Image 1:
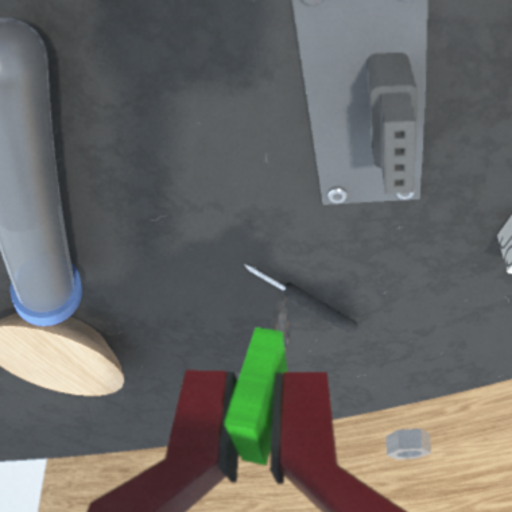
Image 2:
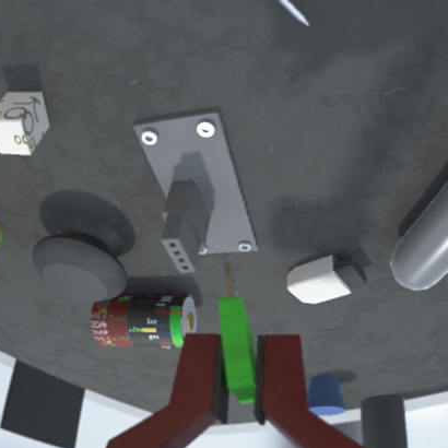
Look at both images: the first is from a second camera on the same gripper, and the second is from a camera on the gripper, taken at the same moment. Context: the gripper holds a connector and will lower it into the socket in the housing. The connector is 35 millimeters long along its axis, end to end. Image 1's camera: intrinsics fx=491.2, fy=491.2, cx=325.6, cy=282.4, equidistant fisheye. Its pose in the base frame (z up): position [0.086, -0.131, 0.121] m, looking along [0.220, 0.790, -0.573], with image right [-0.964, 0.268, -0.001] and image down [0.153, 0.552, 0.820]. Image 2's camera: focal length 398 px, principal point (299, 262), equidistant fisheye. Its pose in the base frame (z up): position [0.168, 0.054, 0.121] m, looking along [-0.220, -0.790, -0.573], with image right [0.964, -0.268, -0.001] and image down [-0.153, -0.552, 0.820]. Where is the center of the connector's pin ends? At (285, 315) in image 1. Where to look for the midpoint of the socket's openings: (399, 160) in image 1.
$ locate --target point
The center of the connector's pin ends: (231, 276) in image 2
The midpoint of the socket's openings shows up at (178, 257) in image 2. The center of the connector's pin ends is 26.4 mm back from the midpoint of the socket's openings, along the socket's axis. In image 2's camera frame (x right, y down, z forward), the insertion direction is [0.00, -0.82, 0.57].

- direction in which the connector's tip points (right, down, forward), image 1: [0.18, -0.75, 0.63]
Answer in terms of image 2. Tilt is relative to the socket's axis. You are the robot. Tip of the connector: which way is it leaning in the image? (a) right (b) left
b
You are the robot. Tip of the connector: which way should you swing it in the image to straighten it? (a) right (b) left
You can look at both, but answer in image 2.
a
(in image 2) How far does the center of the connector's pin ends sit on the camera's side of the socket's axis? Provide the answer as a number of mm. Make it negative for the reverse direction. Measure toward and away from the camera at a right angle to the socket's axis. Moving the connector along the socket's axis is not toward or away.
33.9
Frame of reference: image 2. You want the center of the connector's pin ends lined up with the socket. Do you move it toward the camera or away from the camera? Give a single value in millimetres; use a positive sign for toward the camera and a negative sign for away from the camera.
-33.9
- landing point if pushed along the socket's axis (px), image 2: (239, 209)
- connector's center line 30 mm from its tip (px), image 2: (244, 376)
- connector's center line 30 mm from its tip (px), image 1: (253, 425)
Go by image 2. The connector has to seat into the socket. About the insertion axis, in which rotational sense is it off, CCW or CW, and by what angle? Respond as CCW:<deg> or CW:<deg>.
CW:5
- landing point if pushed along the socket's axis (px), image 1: (289, 233)
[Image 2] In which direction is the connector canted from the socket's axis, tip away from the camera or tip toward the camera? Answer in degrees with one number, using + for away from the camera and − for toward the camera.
-2
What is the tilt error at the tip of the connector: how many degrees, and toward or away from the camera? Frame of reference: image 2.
2° toward the camera
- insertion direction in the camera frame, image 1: [0.00, -0.82, 0.57]
